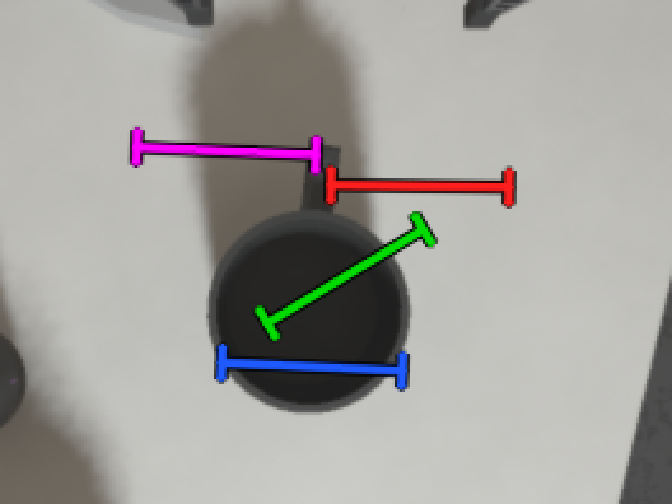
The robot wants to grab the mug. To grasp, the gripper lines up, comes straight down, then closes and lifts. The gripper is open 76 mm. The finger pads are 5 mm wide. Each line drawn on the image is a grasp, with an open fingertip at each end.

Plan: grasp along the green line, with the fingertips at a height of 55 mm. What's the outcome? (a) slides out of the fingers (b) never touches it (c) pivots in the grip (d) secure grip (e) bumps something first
d
